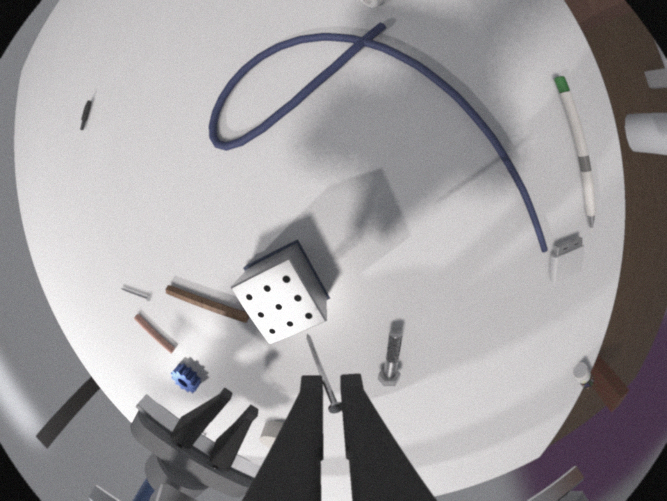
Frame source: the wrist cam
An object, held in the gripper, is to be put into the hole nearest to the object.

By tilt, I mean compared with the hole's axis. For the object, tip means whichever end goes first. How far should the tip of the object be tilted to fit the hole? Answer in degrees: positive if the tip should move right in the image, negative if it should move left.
+15°

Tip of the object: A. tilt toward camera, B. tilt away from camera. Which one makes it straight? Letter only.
A

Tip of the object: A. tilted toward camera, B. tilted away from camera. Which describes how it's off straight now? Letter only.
B

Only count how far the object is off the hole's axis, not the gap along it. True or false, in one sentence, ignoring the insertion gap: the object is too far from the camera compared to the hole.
True, it is too far from the camera.
